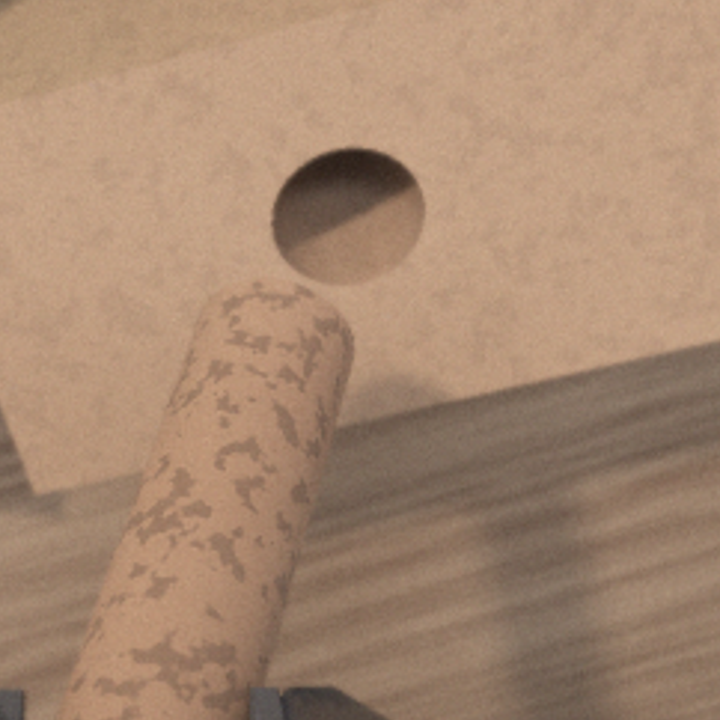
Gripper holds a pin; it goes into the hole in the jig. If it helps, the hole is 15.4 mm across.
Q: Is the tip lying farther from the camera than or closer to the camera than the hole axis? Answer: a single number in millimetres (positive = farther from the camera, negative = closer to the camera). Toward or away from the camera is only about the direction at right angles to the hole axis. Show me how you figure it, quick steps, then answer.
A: Tip at (280, 326), hole at (348, 218)
Gap along the axis ≈ 27.4 mm
Pushed straight in, it lands at (261, 175)
Its miss has a component of 58.2 px closer to the camera
Scale that way ≈ 9.1 px/mm
Offset = 58.2 / 9.1 = 6.4 mm
Answer: -6.4
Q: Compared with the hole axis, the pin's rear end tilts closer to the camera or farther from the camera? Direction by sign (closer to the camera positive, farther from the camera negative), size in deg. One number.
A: -7
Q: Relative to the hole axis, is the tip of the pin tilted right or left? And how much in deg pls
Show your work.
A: Tip at (280, 326)
30 mm back along its center line: (198, 586)
If it were straight, that would be at (306, 545)
The difference has a component of 116.4 px left
At about 13.22 px/mm, that's 116.4 / 13.22 = 8.8 mm
Its rear end leans asin(8.8 / 30) = 17° that way, so its tip points right
Answer: Right, 17°
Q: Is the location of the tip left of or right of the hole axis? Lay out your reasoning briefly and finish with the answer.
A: Tip at (280, 326), hole at (348, 218)
Gap along the axis ≈ 27.4 mm
Pushed straight in, it lands at (261, 175)
Its miss has a component of 78.9 px left
Scale that way ≈ 10.19 px/mm
Offset = 78.9 / 10.19 = 7.7 mm
Answer: Left
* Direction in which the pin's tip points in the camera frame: [0.26, -0.77, 0.58]
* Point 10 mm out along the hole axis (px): (357, 270)
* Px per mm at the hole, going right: 10.1
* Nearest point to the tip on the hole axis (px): (377, 372)
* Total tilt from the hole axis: 19°
